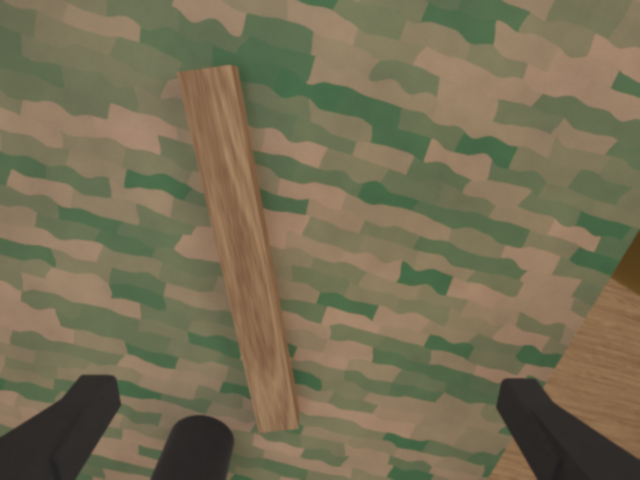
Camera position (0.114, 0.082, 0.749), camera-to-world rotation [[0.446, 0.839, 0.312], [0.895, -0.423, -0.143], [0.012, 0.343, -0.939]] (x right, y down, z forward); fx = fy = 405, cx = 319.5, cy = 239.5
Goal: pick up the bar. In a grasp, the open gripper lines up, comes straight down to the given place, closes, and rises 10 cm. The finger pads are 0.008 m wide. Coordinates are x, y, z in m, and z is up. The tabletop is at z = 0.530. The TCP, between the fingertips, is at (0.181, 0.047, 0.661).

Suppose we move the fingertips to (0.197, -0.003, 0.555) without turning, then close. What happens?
The fingers miss it, and close on air.

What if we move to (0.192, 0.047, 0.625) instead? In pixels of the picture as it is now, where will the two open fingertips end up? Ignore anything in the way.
(183, 343) and (465, 346)

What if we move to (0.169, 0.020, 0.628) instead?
(77, 327) and (372, 330)

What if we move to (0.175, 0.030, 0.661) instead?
(53, 396) and (431, 399)

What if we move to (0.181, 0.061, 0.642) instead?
(187, 329) and (515, 332)
